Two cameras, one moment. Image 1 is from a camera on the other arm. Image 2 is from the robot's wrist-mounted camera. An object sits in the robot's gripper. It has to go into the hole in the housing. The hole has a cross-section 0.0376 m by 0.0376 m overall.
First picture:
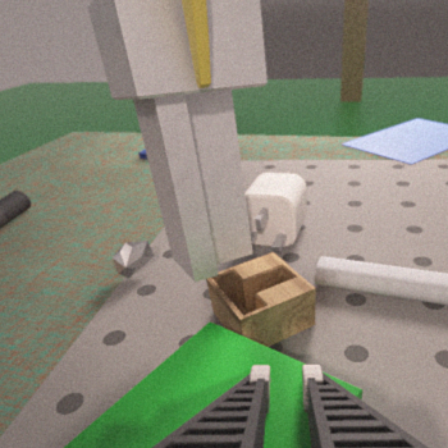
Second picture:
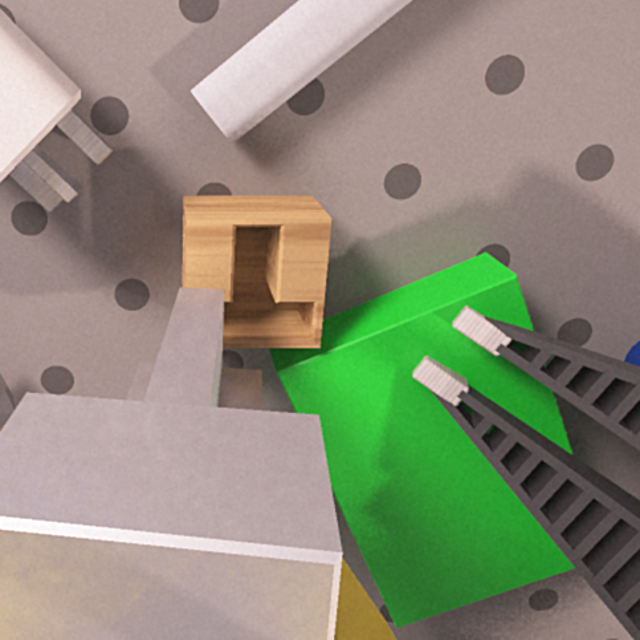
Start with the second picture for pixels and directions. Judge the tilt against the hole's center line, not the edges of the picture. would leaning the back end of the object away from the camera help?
yes
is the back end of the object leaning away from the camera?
no
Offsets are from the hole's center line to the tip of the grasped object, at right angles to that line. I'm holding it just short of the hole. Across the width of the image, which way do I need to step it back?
To the right.
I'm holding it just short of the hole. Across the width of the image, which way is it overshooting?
To the left.
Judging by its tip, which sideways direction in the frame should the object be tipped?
Left
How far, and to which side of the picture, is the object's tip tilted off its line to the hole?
7° to the right
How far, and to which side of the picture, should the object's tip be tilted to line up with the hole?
7° to the left
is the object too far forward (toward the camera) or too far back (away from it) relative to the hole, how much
too far back, 10.4 mm
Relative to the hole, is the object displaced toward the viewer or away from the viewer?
Away from the viewer
